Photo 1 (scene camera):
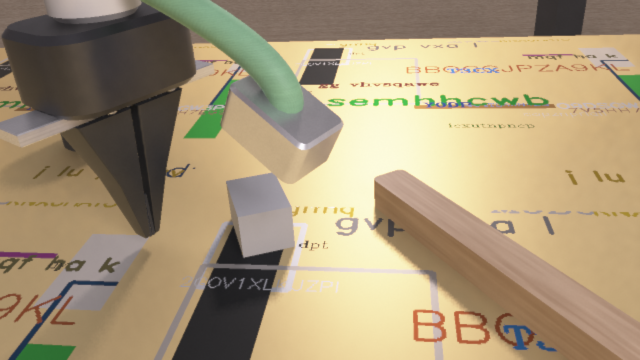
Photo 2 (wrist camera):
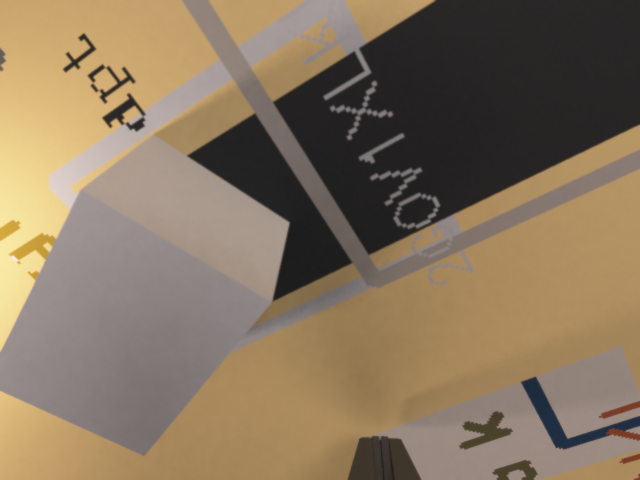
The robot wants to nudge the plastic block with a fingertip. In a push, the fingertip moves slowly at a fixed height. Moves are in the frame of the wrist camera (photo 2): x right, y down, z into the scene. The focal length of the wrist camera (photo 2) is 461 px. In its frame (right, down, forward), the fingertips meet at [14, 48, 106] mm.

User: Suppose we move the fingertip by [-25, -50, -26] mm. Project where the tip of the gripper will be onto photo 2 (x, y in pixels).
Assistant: [254, 229]

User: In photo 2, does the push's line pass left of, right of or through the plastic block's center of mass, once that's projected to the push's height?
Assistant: Right of it

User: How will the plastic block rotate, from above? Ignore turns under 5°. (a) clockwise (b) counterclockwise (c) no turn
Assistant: b
